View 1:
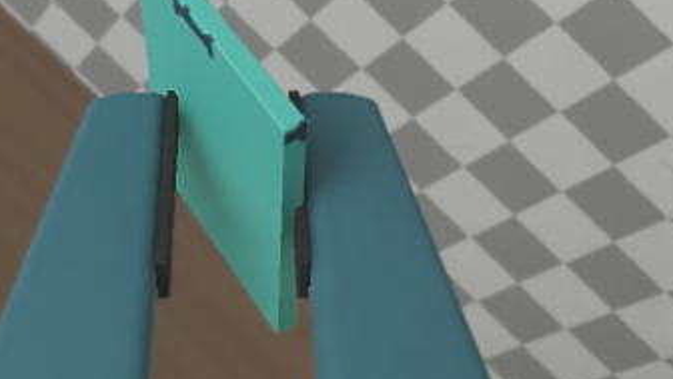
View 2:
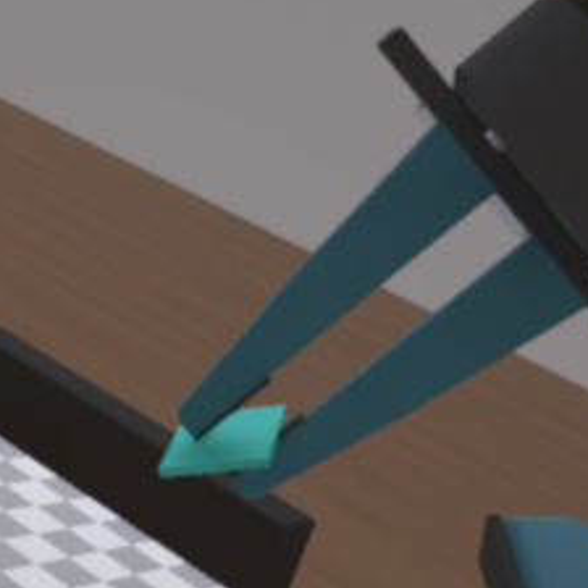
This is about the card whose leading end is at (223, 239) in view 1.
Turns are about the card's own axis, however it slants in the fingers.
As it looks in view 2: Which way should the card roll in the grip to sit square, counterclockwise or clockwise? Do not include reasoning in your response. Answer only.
counterclockwise
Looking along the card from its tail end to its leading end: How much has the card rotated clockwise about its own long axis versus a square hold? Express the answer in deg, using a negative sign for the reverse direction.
-31
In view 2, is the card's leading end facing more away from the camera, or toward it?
toward
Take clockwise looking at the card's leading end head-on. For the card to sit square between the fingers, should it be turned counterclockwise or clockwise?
counterclockwise
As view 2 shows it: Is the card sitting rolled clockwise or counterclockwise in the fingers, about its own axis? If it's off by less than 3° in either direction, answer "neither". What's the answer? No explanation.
clockwise
